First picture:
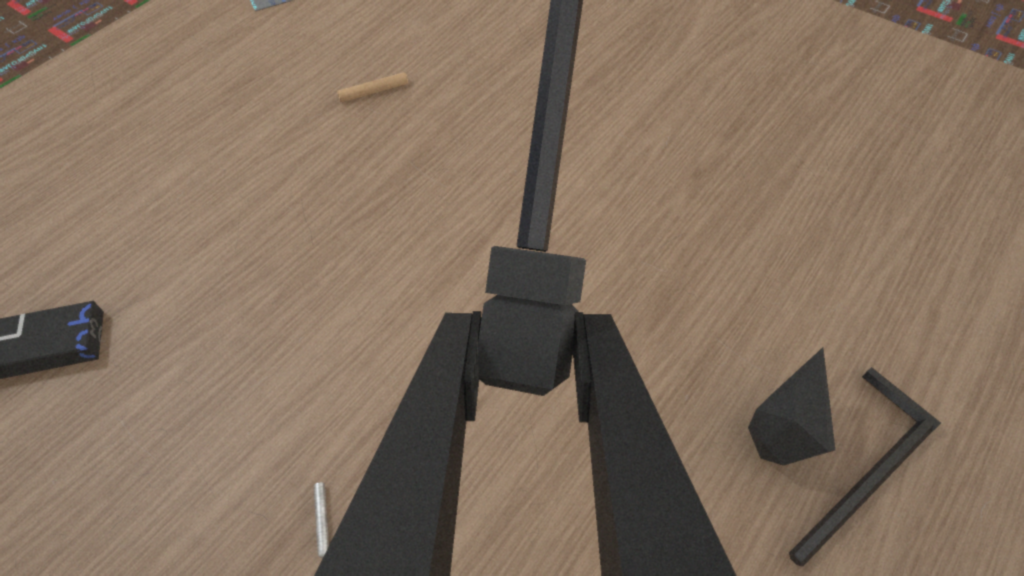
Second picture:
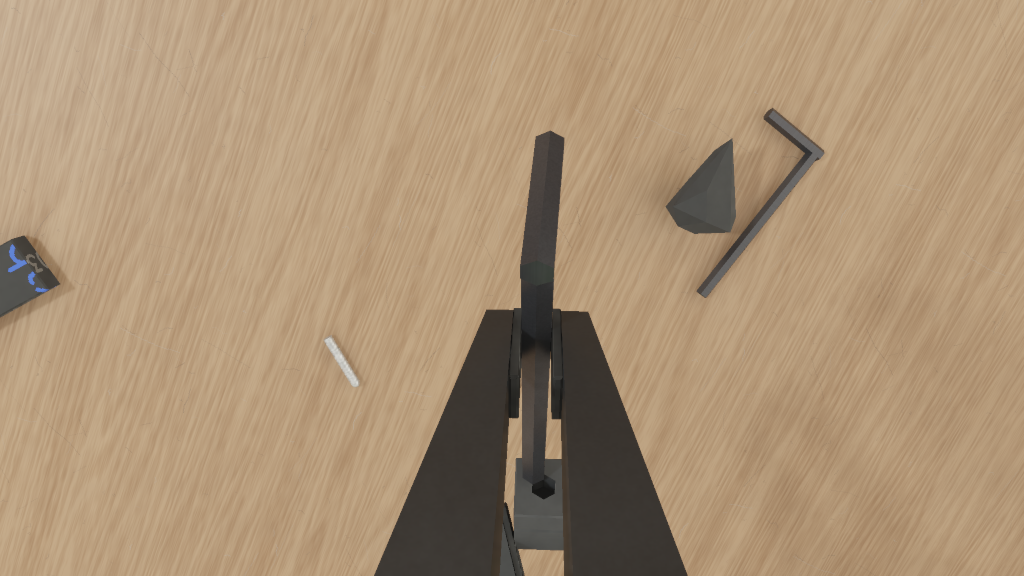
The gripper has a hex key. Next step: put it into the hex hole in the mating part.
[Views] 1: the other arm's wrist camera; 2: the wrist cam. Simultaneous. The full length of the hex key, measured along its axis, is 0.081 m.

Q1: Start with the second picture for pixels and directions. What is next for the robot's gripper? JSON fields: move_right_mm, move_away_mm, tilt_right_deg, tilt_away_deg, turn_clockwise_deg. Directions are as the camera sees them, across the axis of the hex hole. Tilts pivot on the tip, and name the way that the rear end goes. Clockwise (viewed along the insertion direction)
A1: {"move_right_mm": 2.6, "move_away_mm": -3.2, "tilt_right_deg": 0, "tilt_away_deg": 0, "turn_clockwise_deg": -3}
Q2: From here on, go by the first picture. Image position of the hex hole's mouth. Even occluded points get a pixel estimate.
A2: (541, 252)
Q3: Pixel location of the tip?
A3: (531, 250)
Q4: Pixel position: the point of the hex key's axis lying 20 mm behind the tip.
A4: (547, 140)
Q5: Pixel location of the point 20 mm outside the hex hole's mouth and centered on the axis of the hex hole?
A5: (556, 138)
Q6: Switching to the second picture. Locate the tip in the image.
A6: (533, 473)
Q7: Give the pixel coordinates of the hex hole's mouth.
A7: (543, 486)
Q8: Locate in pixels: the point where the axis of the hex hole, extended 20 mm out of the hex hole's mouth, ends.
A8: (545, 448)
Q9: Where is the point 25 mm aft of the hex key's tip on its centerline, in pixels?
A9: (534, 423)
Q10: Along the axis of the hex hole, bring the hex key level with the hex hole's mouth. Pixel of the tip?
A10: (533, 473)
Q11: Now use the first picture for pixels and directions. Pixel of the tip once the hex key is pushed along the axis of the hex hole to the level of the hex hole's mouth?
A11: (531, 250)
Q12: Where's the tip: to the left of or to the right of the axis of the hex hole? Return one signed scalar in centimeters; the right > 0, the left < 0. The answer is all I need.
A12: -0.17
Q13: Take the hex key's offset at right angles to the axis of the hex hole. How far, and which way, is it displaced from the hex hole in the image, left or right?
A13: 1.7 mm left
